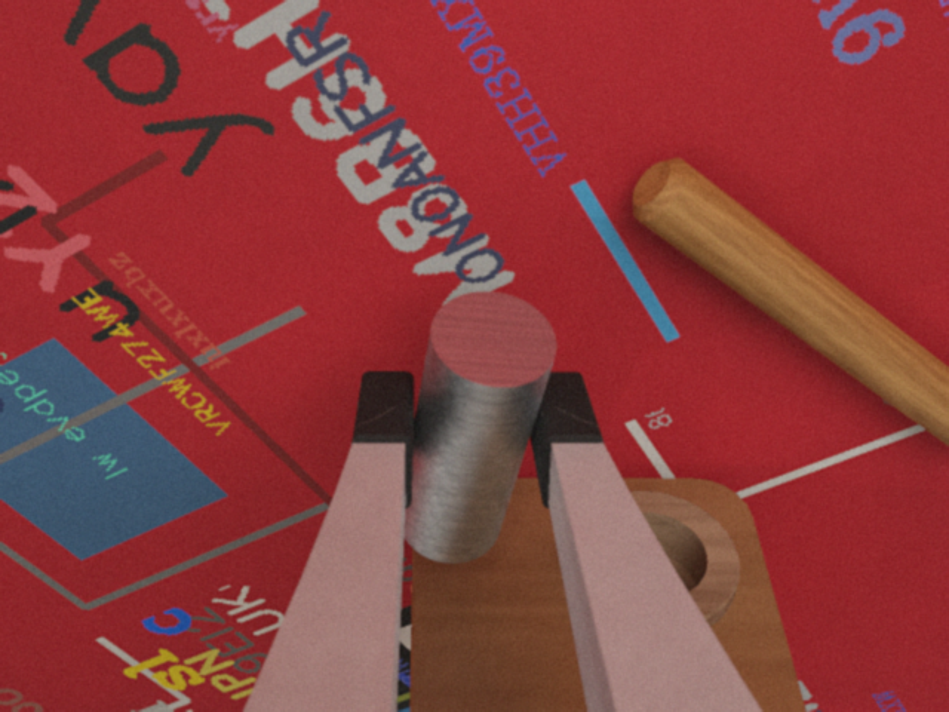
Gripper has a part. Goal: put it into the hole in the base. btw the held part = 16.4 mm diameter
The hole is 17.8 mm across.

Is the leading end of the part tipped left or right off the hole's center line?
Left

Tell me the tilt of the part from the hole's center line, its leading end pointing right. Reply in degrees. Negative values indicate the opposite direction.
-8.0

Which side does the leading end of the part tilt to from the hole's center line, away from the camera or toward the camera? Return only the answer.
Away

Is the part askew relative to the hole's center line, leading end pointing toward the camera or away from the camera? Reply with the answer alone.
Away

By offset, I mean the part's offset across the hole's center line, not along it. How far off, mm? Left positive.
32.9 mm

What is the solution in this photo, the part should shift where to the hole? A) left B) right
B

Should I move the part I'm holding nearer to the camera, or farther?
I should move it farther.

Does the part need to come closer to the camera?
No.

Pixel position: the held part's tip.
(449, 517)

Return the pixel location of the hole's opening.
(652, 554)

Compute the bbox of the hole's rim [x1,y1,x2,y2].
[598, 512, 707, 598]

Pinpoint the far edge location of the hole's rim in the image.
(654, 512)

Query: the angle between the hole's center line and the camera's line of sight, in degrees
39.8°

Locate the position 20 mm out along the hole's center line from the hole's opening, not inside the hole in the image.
(670, 470)

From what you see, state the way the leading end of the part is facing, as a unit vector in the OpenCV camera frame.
[-0.14, 0.65, 0.75]

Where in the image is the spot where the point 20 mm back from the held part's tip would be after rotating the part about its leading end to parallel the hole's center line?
(451, 427)

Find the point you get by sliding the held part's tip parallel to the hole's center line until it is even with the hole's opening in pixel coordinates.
(448, 556)
